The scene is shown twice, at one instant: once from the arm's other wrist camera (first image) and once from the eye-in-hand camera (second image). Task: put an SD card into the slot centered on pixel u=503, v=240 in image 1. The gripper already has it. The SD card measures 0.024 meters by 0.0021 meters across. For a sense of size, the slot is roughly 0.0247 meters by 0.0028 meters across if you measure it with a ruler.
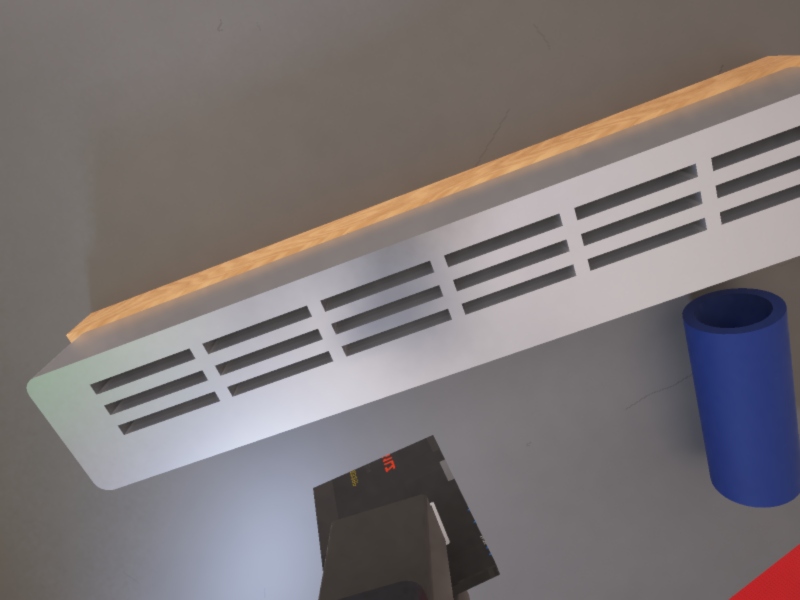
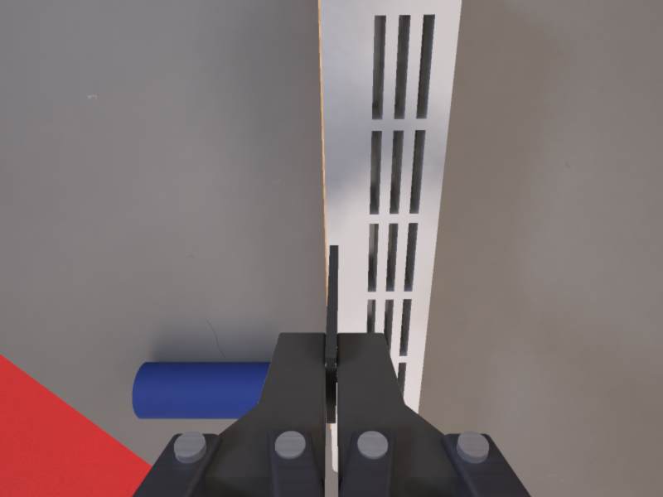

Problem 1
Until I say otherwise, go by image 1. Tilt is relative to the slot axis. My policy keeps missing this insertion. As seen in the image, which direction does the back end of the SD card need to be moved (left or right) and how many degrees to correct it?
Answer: Left, 11 degrees
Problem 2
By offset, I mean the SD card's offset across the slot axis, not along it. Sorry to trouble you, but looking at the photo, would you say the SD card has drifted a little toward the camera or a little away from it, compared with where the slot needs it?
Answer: away
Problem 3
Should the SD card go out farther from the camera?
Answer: No
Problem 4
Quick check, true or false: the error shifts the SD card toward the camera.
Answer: False
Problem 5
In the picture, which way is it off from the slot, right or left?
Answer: left
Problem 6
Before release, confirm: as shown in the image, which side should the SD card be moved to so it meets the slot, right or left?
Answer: Right
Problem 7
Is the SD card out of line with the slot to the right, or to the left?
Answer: left
